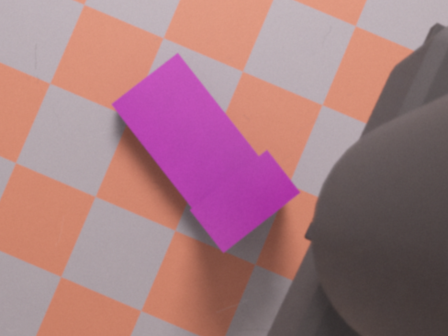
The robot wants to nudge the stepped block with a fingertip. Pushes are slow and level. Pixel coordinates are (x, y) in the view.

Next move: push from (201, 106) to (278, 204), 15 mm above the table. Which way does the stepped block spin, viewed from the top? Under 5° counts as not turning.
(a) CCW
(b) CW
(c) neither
b
